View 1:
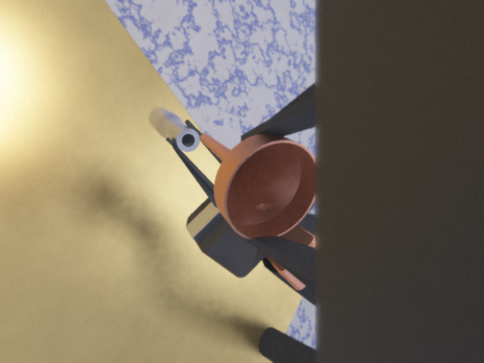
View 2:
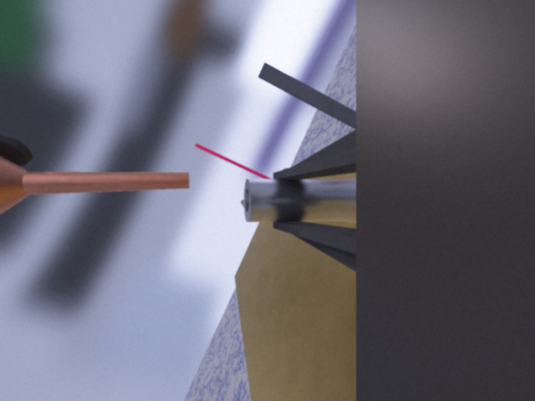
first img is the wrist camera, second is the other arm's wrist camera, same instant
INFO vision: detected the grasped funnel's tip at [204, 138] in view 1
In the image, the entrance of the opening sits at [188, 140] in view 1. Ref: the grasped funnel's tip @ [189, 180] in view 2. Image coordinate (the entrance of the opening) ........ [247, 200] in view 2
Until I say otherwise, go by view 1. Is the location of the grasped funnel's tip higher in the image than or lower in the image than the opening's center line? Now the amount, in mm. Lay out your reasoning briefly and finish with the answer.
Tip at [204, 138], opening at [188, 140]
Gap along the axis ≈ 19.8 mm
Pushed straight in, it lands at [195, 132]
Its miss has a component of 7.6 px up in the image
Scale that way ≈ 1.53 px/mm
Offset = 7.6 / 1.53 = 5.0 mm
Final answer: Higher, 5.0 mm

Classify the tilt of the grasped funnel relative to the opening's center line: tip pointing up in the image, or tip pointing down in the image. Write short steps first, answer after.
Tip at [204, 138]
50 mm back along its center line: [240, 165]
If it were straight, that would be at [241, 160]
The difference has a component of 5.0 px down in the image
At about 2.21 px/mm, that's 5.0 / 2.21 = 2.3 mm
Its back end leans asin(2.3 / 50) = 3° that way, so its tip points up in the image
Final answer: Up
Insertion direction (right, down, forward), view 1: [-0.43, -0.33, 0.84]
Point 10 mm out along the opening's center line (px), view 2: [218, 200]
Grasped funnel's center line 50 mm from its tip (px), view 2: [15, 183]
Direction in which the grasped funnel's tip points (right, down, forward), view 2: [0.96, -0.04, 0.26]
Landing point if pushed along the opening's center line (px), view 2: [246, 181]
